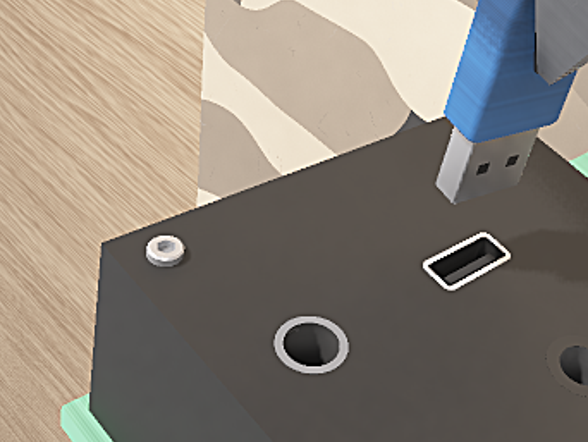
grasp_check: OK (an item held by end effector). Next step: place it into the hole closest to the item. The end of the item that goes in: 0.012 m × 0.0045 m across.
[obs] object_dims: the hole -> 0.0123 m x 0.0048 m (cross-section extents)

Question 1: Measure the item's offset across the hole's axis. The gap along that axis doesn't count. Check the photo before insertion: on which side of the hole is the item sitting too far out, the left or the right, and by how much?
The left, 2.5 mm

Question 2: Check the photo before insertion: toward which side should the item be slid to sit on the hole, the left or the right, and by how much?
The right, 2.5 mm

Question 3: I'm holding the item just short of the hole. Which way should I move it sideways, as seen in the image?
Right.

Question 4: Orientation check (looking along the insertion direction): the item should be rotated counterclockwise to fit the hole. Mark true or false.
True

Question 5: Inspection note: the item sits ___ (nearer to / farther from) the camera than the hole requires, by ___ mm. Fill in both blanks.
Farther from, 2.6 mm
